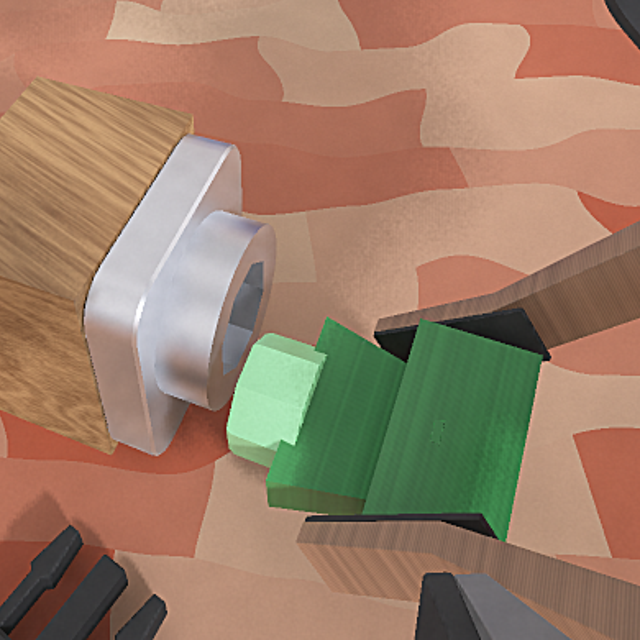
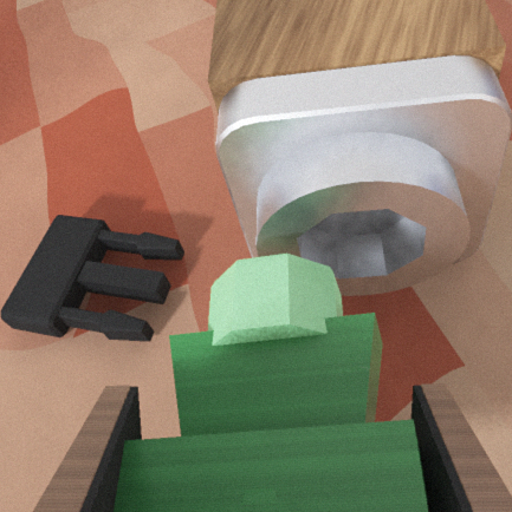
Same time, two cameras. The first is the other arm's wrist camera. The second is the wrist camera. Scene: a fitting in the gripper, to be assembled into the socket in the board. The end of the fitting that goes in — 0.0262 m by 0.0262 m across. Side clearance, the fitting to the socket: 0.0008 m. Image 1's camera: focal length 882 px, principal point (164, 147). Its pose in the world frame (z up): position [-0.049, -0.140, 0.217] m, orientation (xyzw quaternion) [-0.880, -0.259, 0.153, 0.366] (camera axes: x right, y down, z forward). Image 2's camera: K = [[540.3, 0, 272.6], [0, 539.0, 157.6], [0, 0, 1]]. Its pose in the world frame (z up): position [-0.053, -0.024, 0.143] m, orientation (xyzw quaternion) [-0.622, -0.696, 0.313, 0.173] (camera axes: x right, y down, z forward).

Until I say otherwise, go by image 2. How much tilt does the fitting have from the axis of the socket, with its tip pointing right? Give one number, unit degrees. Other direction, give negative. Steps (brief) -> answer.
Tip at (277, 285)
30 mm back along its center line: (278, 436)
If it were straight, that would be at (278, 436)
The difference has a component of 0.2 px left
At about 5.52 px/mm, that's 0.2 / 5.52 = 0.0 mm
Its back end leans asin(0.0 / 30) = 0° that way
=> 0
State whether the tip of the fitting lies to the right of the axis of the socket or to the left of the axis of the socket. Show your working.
Tip at (277, 285), socket at (361, 246)
Gap along the axis ≈ 8.3 mm
Pushed straight in, it lands at (276, 252)
Its miss has a component of 84.8 px left
Scale that way ≈ 4.44 px/mm
Offset = 84.8 / 4.44 = 19.1 mm
=> Left
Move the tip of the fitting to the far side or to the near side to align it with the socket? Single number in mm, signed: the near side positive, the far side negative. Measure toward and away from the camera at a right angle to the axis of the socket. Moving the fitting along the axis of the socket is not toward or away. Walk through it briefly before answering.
Image 2: tip at (277, 285), socket at (361, 246)
Image 1: tip at (247, 390), socket at (244, 316)
Let g be the gap along the axis, d the offset away from image 2's camera, and s the offset to the right in image 2
s ≈ -19.1 mm
In image 2 it looks 6.4 mm out along the axis: 0.85 g + 0.52 d + 0.05 s = 6.4
In image 1 it looks 15.6 mm across the axis (down is positive): 0.59 d - 0.81 s = 15.6
Solving: g = 8.5 mm, d = 0.2 mm
=> 0.2
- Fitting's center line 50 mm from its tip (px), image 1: (472, 470)
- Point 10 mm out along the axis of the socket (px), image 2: (366, 287)
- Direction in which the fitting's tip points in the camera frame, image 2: [0.00, -0.75, 0.66]
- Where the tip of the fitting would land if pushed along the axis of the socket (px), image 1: (214, 378)
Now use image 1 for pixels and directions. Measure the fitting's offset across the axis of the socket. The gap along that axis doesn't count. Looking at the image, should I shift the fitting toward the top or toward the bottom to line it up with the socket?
Shift it toward the top of the image.
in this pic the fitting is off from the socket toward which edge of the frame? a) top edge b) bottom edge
b
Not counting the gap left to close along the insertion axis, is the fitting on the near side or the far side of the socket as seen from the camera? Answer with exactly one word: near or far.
near
